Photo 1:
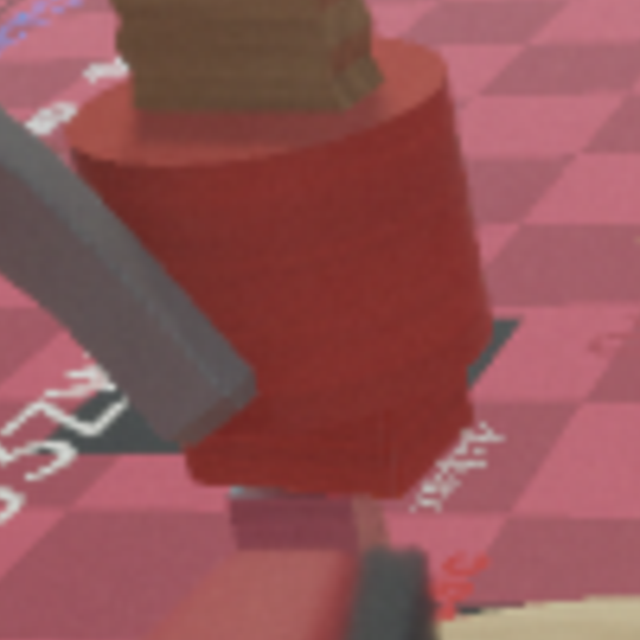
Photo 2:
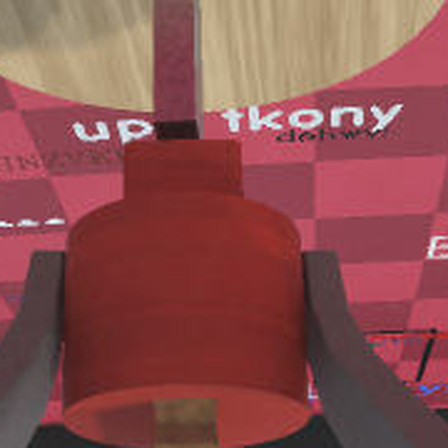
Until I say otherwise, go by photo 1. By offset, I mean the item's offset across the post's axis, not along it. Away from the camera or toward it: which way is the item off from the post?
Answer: toward

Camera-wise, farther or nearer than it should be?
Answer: Nearer

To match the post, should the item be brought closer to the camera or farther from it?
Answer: Farther

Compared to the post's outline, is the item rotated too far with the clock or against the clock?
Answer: with

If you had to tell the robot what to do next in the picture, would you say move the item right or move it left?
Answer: I'd say move it left.

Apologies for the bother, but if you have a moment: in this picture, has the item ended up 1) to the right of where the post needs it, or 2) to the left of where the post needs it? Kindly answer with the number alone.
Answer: 1
